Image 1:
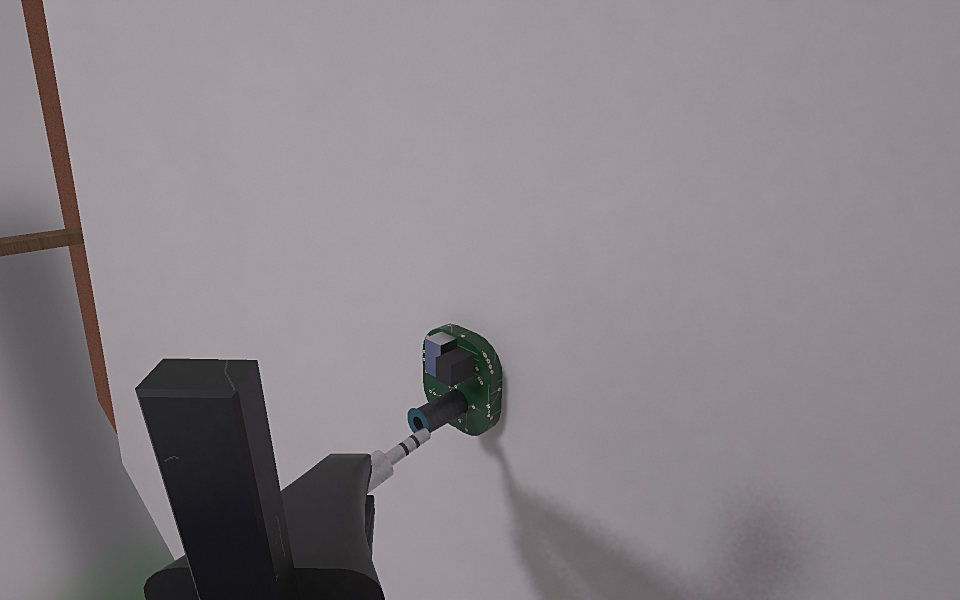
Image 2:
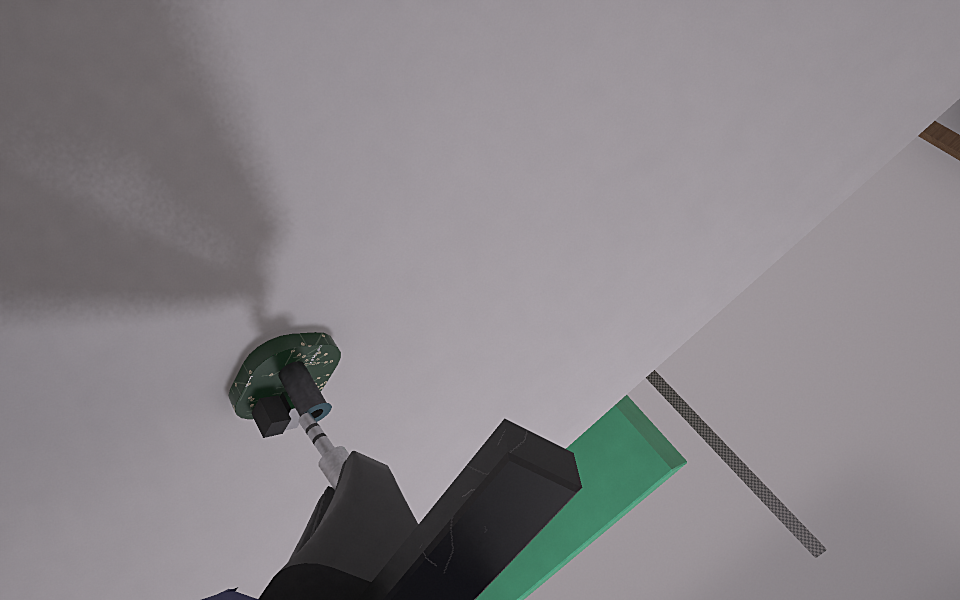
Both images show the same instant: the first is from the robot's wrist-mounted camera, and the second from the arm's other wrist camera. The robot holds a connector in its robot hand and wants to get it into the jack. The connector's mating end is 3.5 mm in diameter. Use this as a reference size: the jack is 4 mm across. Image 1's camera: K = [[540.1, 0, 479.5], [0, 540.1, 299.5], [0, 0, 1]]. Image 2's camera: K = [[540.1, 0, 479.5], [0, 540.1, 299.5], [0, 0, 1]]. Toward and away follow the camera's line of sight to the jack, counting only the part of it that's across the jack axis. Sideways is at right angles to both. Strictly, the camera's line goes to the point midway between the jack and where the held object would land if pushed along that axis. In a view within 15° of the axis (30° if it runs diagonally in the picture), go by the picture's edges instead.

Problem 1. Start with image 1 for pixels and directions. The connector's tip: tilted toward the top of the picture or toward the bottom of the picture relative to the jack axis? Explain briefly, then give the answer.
Tip at [427, 432]
10 mm back along its center line: [397, 453]
If it were straight, that would be at [396, 449]
The difference has a component of 3.7 px toward the bottom of the picture
At about 4.16 px/mm, that's 3.7 / 4.16 = 0.9 mm
Its rear end leans asin(0.9 / 10) = 5° that way, so its tip points toward the top of the picture
So: Up
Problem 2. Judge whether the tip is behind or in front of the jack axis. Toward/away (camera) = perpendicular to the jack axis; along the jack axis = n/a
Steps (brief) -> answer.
Image 1: tip at [427, 432], jack at [418, 423]
Image 2: tip at [303, 416], jack at [315, 414]
Let g be the gap along the axis, d the offset away from image 1's camera, and s the offset downward in image 1
s ≈ 3.1 mm
In image 1 it looks -1.1 mm out along the axis: 0.85 g + 0.53 d - 0.01 s = -1.1
In image 2 it looks -2.8 mm across the axis (right is positive): 1.0 d - 0.09 s = -2.8
Solving: g = 0.3 mm, d = -2.5 mm
So: In front
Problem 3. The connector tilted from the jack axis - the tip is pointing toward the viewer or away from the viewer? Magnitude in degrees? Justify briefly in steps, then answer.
If it were straight, the connector would be seen about 57° from end-on
It's seen about 63° from end-on
Its rear end leans 63 - 57 = 6° away from the viewer, so its tip points toward the viewer
So: Toward, 6°
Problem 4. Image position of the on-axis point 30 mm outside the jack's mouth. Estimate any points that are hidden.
[316, 479]
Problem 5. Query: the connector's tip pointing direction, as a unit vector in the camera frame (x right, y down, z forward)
[0.68, -0.37, 0.63]
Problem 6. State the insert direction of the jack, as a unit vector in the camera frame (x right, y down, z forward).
[0.68, -0.26, 0.69]
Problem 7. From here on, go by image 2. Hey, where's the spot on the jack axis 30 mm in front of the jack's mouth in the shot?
[372, 515]
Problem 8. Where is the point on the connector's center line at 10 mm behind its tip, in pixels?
[323, 445]
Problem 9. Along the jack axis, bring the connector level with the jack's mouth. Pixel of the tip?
[303, 415]
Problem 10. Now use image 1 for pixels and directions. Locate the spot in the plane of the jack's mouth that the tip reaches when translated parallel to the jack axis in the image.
[428, 431]
